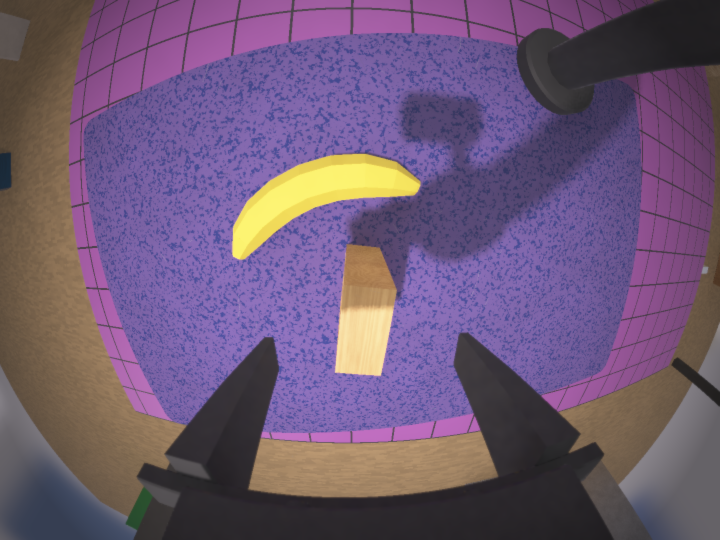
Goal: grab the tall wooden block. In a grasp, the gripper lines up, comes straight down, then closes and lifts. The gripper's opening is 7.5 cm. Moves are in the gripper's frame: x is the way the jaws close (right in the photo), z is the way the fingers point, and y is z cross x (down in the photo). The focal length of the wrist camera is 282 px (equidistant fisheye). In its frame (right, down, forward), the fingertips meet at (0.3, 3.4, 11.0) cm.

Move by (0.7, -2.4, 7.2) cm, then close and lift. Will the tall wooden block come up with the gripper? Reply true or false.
false

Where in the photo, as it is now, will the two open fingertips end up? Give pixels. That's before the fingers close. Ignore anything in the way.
(311, 252) and (432, 251)

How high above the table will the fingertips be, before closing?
6.2 cm

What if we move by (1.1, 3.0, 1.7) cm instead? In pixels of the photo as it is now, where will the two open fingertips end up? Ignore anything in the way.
(314, 383) and (456, 376)

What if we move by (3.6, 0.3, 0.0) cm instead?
(365, 359) and (524, 345)

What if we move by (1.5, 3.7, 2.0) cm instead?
(321, 388) and (458, 381)

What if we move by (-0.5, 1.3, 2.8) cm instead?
(282, 342) and (425, 340)
